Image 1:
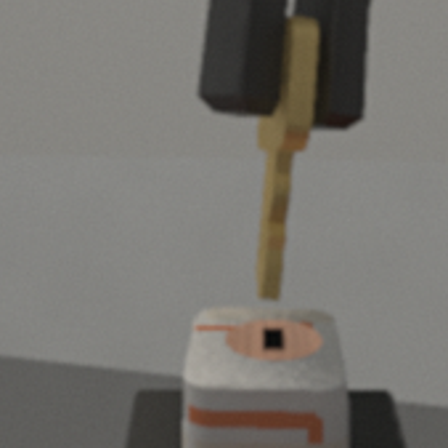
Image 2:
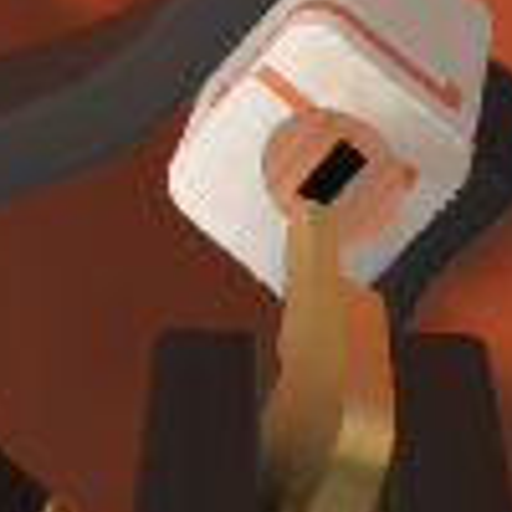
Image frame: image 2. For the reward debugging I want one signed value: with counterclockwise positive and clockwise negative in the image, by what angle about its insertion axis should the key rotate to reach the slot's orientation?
-12°

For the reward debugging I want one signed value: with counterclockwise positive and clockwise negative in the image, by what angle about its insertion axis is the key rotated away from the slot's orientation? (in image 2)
12°

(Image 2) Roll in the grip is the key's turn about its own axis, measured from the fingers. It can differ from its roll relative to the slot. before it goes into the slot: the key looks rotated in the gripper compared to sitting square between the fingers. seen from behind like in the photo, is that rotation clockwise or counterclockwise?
clockwise

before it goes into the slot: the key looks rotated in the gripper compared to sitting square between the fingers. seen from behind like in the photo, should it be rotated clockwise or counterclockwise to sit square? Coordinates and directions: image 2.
counterclockwise

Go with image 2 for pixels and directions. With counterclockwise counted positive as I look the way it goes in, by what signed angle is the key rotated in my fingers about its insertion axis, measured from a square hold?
-25°

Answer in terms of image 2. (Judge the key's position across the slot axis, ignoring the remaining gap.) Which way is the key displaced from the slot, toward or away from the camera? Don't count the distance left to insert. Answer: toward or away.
away

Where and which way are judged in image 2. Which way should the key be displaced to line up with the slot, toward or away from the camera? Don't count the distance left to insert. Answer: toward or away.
toward

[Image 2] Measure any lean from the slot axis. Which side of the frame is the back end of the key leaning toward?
Right

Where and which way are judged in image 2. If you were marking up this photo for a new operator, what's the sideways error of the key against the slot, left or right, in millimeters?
Left, 1 mm

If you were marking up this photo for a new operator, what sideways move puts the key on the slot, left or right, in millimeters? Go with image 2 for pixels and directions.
Right, 1 mm

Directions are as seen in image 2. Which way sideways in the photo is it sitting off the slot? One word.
left

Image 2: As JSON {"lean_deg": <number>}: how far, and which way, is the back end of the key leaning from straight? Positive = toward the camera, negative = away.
{"lean_deg": 10}

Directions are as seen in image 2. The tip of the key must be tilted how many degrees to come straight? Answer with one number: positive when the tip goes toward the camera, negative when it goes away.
+10°
